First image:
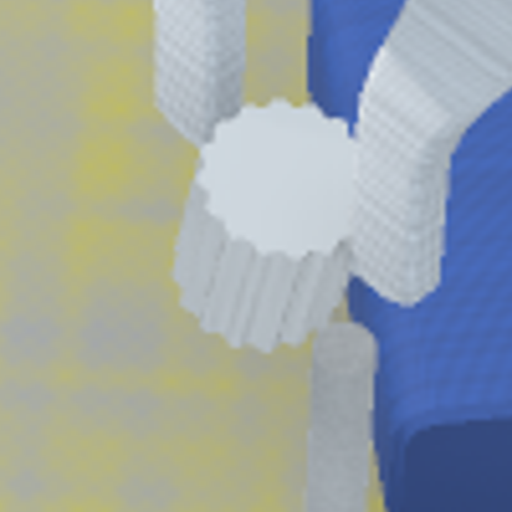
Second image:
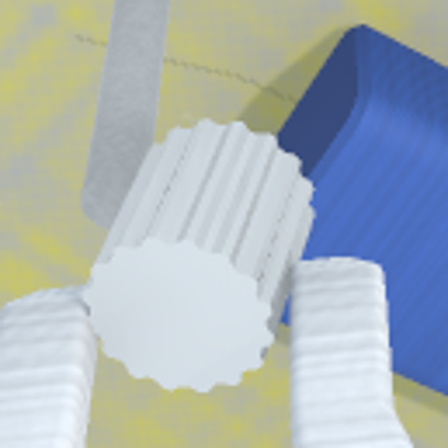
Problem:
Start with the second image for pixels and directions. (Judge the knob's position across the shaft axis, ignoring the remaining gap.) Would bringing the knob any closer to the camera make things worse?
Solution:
Yes

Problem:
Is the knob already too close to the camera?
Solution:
Yes

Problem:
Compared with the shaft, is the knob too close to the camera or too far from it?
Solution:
Too close

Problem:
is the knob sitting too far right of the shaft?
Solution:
yes

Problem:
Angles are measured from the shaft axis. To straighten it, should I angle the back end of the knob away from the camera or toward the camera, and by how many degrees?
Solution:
Toward the camera, 2 degrees

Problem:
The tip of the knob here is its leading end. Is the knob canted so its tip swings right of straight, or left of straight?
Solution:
Right

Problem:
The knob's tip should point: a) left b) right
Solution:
a

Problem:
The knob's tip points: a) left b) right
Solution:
b
